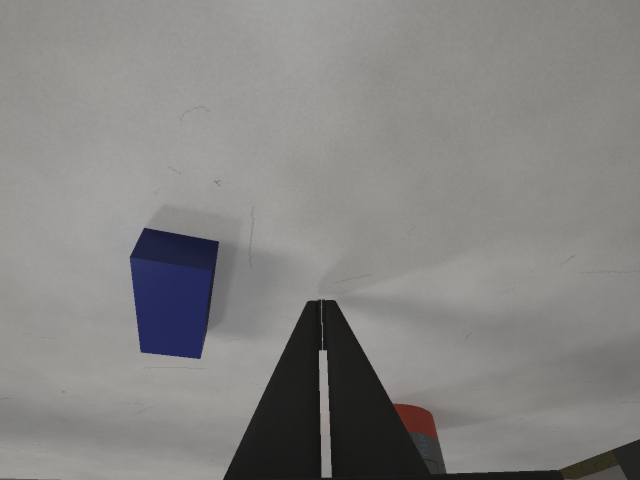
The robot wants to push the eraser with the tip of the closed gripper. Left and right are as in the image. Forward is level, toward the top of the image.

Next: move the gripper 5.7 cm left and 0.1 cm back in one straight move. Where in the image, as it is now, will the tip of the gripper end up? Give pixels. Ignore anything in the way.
[162, 308]

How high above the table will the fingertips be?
0.4 cm

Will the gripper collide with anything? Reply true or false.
true

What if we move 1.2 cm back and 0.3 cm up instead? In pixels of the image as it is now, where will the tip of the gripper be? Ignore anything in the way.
[321, 329]

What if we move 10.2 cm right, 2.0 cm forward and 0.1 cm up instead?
[633, 264]
